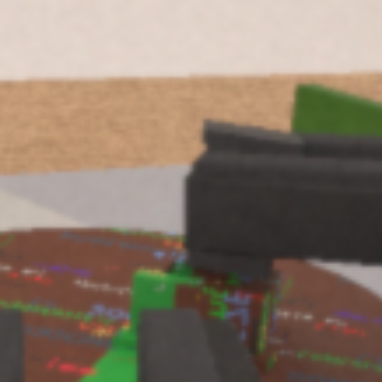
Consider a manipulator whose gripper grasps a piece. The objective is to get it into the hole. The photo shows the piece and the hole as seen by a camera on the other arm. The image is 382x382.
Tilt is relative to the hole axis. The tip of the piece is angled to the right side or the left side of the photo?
It is angled to the left side.

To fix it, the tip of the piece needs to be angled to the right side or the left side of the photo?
It needs to be angled to the right side.

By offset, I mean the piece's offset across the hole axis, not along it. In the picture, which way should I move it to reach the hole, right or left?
left
